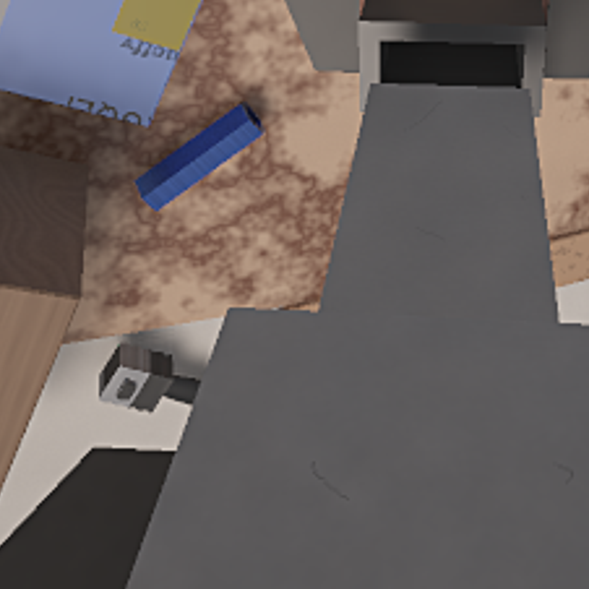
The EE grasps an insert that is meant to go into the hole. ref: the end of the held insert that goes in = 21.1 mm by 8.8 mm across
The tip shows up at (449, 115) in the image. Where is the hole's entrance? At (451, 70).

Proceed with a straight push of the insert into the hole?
Yes. It's lined up and straight, so push it straight in.
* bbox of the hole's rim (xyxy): [378, 40, 525, 99]
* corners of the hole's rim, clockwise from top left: (378, 40), (525, 44), (522, 99), (379, 94)
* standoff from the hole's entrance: 13.7 mm
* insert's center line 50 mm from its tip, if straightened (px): (436, 408)
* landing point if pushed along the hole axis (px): (451, 70)
